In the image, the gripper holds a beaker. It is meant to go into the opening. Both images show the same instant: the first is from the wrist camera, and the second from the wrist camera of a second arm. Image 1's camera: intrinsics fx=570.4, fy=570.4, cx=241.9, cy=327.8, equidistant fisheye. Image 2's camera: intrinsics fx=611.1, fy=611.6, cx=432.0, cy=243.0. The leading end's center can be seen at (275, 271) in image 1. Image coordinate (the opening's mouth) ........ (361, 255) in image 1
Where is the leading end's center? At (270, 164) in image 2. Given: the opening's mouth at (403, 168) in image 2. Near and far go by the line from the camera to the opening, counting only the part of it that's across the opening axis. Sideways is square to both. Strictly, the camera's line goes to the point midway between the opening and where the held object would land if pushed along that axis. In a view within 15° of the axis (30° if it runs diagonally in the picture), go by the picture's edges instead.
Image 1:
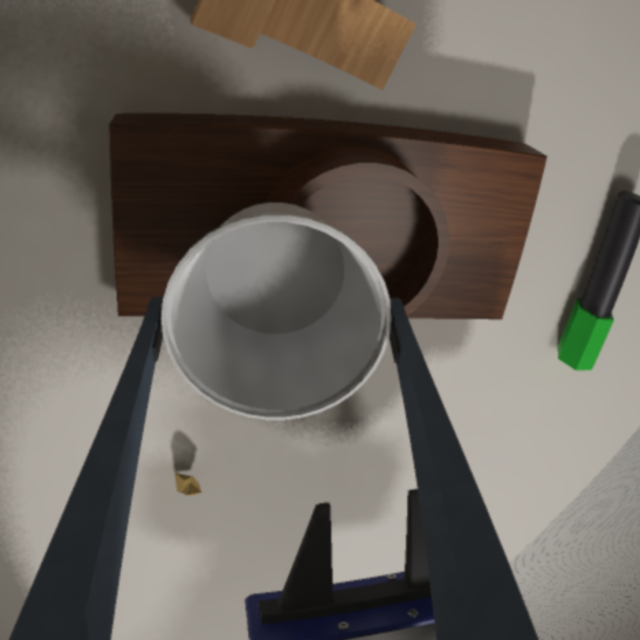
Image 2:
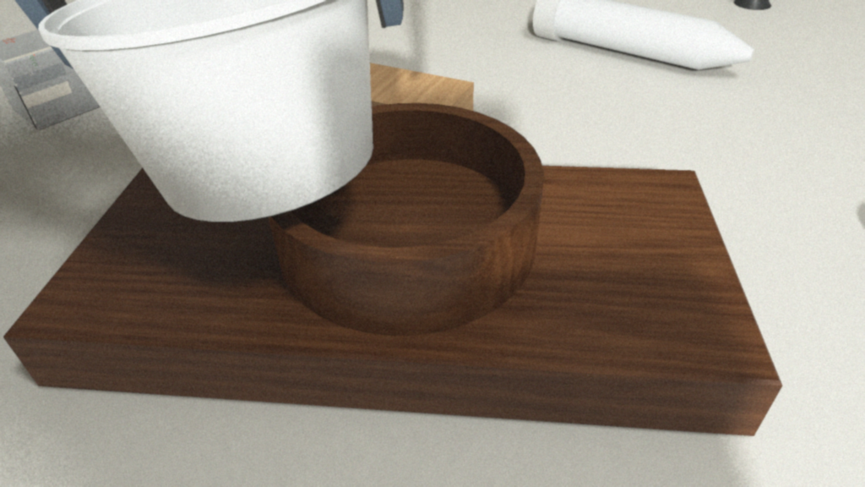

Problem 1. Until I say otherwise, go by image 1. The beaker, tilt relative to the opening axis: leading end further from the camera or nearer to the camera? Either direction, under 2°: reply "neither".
further

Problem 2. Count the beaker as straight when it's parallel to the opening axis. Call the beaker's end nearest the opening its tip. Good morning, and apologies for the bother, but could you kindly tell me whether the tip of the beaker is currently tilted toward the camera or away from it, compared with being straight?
Away
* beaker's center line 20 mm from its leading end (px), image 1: (275, 295)
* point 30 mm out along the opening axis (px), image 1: (384, 295)
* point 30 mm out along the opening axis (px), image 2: (395, 54)
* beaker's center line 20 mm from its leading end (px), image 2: (245, 86)
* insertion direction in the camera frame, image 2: [0.02, 0.76, 0.65]
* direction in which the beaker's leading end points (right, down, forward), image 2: [0.14, 0.81, 0.57]
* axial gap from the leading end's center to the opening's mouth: 4 mm
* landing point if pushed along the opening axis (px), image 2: (274, 177)
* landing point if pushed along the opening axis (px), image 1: (274, 266)

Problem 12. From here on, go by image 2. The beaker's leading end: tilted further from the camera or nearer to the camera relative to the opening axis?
nearer
